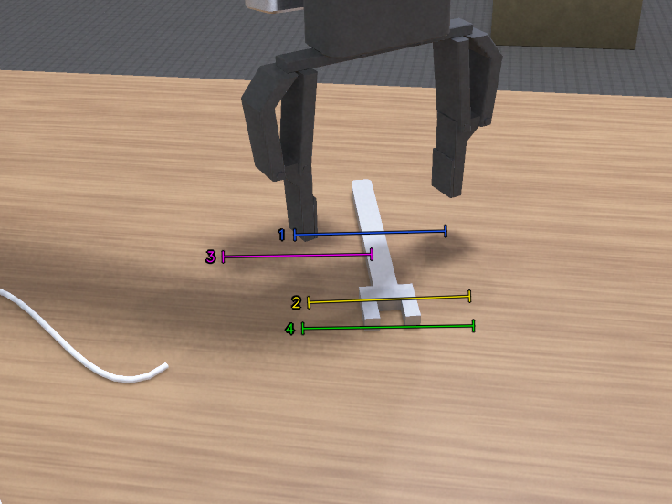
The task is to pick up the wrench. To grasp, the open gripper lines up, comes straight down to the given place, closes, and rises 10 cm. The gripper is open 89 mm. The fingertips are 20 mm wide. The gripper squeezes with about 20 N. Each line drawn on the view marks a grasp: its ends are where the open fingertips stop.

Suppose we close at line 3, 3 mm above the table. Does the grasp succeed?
No
